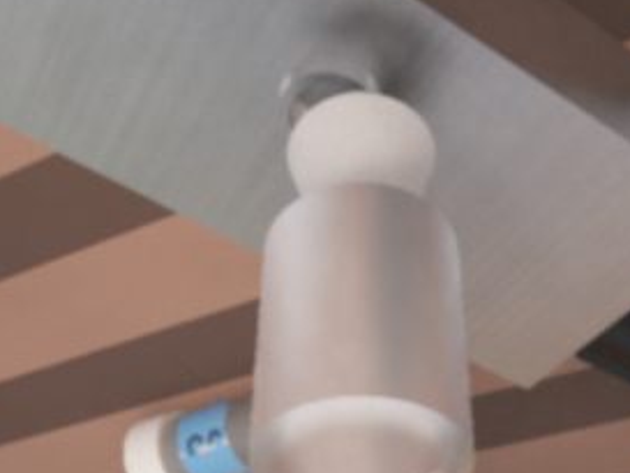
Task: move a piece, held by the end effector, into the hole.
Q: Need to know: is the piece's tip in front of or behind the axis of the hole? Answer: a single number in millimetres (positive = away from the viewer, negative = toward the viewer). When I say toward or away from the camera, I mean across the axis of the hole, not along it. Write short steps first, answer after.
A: Tip at (361, 123), hole at (328, 119)
Gap along the axis ≈ 0.6 mm
Pushed straight in, it lands at (361, 120)
Its miss has a component of 5.6 px toward the viewer
Scale that way ≈ 6.4 px/mm
Offset = 5.6 / 6.4 = 0.9 mm
Final answer: -0.9
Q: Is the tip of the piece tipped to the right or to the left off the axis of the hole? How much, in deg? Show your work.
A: Tip at (361, 123)
50 mm back along its center line: (361, 422)
If it were straight, that would be at (317, 420)
The difference has a component of 43.6 px to the right
At about 9.52 px/mm, that's 43.6 / 9.52 = 4.6 mm
Its rear end leans asin(4.6 / 50) = 5° that way, so its tip points to the left
Final answer: left, 5 degrees
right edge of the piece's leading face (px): (397, 127)
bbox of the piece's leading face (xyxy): [324, 90, 398, 154]
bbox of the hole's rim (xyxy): [288, 83, 368, 153]
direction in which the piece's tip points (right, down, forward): [0.00, -0.83, 0.55]
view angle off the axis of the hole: 37 degrees
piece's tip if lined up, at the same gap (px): (327, 122)
